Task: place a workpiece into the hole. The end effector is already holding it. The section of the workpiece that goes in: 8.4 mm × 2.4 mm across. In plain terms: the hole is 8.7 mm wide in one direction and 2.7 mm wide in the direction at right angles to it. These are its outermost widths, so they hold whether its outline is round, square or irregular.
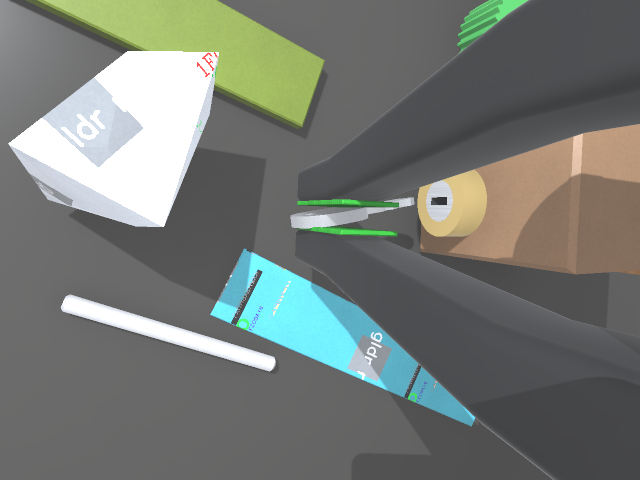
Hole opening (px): (439, 201)
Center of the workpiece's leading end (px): (411, 200)
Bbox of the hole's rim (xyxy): [431, 196, 447, 204]
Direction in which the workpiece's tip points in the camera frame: [0.84, -0.18, 0.52]
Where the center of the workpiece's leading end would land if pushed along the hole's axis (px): (434, 201)

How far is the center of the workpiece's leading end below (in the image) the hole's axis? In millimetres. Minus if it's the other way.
+0.2

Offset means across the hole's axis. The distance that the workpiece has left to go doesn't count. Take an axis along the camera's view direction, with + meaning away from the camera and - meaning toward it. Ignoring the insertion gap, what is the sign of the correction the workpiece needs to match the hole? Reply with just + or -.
-

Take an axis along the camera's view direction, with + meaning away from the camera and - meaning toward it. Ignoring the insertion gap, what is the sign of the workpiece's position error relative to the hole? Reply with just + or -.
+

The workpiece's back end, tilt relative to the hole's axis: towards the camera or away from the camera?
Towards

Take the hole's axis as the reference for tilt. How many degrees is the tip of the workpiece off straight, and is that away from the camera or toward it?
9°, away from the camera

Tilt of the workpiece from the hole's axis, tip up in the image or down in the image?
Up
